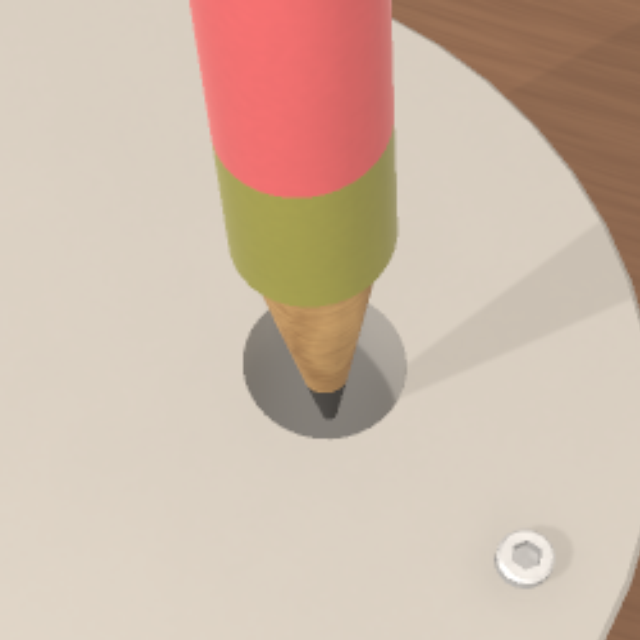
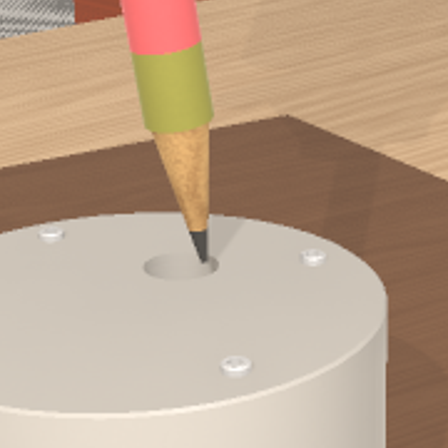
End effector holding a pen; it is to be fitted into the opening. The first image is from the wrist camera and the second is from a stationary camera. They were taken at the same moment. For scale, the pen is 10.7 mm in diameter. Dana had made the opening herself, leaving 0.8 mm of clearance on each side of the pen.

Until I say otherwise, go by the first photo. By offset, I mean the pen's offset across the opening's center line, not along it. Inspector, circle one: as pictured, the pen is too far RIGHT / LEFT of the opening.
Right

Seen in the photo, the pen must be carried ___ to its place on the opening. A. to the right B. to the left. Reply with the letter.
B

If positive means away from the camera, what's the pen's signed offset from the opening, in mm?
-4.8 mm

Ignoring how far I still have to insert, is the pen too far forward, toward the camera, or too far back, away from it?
It's too far forward.

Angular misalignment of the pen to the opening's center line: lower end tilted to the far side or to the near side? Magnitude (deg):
near side, 1°

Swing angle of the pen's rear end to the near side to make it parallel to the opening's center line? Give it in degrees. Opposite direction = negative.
1

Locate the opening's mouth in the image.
[324, 364]

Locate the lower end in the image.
[329, 413]

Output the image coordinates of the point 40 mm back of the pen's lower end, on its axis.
[297, 75]

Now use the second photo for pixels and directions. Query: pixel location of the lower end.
[204, 261]

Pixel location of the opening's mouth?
[181, 265]

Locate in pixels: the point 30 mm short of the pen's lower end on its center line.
[172, 81]

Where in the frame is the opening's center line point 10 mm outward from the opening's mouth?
[178, 206]

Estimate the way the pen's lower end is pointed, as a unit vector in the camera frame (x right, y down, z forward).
[0.12, 0.89, 0.43]

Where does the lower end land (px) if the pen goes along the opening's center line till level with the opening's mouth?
[204, 272]

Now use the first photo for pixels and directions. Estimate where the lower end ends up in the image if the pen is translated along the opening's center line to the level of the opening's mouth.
[327, 423]
